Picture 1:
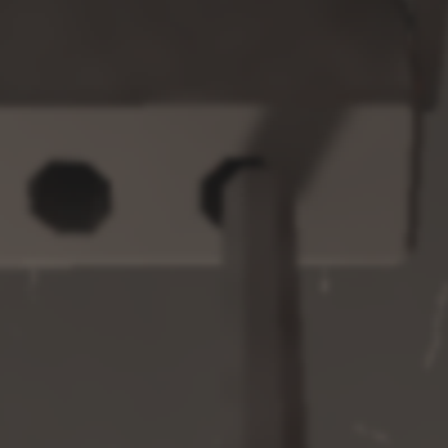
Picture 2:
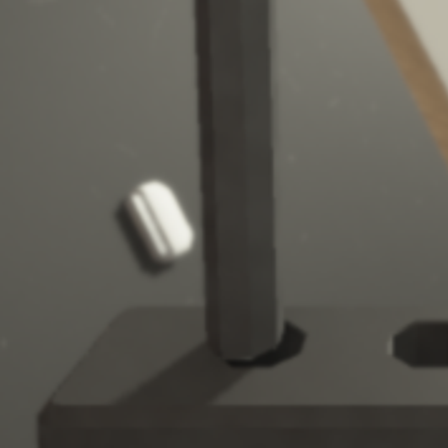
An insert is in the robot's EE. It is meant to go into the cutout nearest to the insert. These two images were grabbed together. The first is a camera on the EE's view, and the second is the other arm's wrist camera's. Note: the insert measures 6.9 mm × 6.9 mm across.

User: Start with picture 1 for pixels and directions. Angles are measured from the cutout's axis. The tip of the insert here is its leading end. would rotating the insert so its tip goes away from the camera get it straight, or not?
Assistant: no

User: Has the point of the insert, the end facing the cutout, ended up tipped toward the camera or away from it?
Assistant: Away from it

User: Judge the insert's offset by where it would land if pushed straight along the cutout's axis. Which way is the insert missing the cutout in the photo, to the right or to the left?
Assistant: It's missing it to the right.

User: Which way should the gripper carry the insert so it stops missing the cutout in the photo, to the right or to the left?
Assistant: It should carry it to the left.

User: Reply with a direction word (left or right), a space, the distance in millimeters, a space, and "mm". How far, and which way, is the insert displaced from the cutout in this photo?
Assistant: right 2 mm
